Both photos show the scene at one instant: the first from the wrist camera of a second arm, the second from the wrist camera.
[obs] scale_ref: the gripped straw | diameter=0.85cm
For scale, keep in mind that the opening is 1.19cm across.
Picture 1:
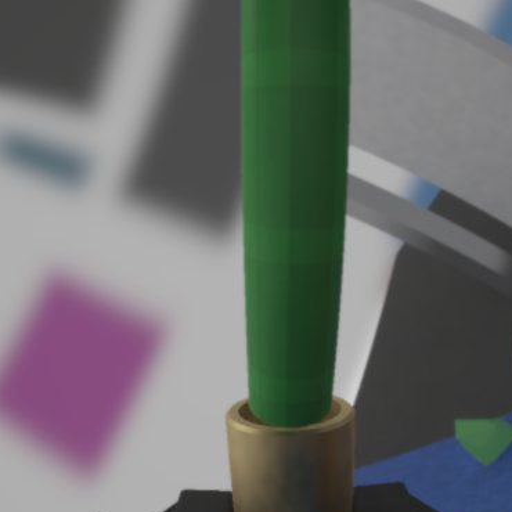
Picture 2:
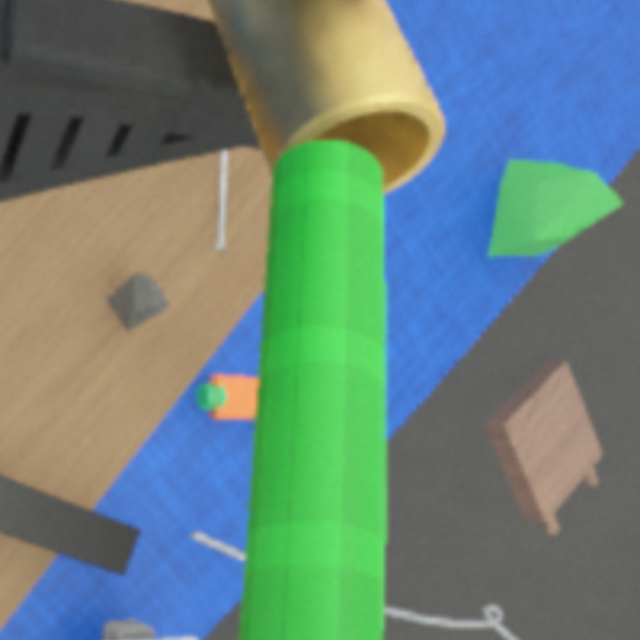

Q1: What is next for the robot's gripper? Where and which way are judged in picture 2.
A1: Swing the gripped straw's back end 17° right and 12° to the far side, pivoting on its tip. Move the gripped straw 3.1 mm right and 2.8 mm to the far side. Then push it straight in.

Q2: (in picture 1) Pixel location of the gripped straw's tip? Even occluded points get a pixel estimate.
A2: (290, 400)

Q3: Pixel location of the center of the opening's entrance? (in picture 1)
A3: (289, 408)

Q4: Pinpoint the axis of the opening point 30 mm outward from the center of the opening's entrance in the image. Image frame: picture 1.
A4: (279, 144)

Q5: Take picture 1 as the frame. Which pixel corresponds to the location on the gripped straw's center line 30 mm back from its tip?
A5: (295, 80)

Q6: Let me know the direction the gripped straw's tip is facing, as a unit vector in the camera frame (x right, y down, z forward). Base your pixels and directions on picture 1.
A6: [0.00, 0.91, 0.41]

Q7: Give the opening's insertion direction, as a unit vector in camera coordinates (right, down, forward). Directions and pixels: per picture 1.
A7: [0.04, 1.00, 0.06]

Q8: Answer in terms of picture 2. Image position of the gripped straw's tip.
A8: (327, 177)

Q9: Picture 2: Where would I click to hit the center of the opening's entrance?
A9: (361, 157)

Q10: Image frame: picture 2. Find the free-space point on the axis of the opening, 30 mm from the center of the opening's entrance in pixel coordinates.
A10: (498, 509)

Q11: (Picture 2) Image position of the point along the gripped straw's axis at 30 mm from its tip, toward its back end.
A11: (314, 558)

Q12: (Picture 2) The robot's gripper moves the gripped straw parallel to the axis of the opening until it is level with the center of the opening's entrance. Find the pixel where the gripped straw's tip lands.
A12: (318, 154)

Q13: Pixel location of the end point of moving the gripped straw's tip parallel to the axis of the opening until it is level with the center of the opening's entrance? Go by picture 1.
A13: (290, 421)
